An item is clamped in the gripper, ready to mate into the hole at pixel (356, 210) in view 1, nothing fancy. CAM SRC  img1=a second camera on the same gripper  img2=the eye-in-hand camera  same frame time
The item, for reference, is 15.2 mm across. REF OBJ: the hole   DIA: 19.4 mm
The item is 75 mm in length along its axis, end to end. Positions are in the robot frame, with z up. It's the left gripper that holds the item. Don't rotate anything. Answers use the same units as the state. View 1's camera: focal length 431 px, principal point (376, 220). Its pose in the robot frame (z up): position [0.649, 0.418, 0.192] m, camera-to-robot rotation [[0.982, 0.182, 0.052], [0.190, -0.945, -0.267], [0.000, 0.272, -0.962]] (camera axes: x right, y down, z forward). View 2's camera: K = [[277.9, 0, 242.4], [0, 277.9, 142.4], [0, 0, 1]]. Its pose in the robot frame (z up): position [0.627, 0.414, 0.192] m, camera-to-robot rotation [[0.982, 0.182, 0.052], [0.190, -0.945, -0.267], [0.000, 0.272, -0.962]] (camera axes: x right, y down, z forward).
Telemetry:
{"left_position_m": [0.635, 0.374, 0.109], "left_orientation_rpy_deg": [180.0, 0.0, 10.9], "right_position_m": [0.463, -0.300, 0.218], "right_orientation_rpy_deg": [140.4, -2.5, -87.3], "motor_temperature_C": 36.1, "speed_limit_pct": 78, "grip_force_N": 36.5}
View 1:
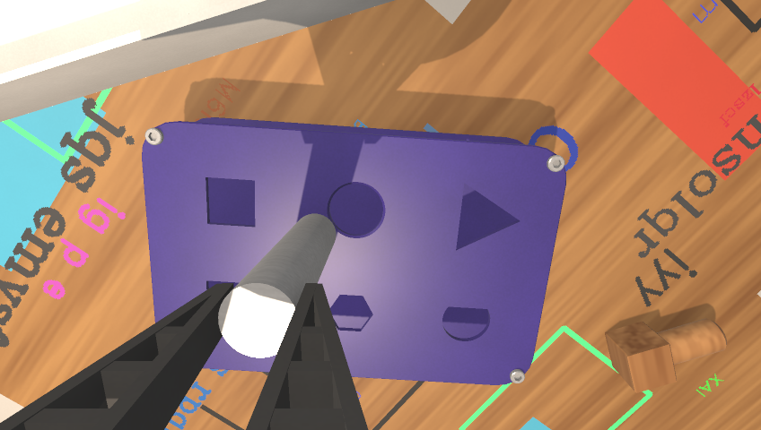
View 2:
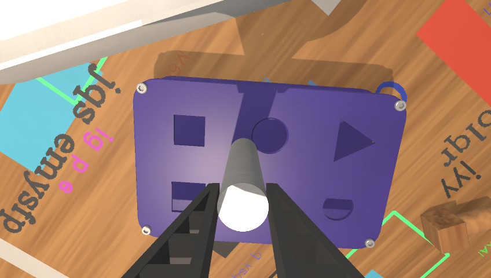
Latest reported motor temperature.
36.1 C
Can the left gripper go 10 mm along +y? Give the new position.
[0.635, 0.384, 0.109]
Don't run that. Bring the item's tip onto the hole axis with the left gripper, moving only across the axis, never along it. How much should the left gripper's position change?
[0.013, 0.011, 0.000]
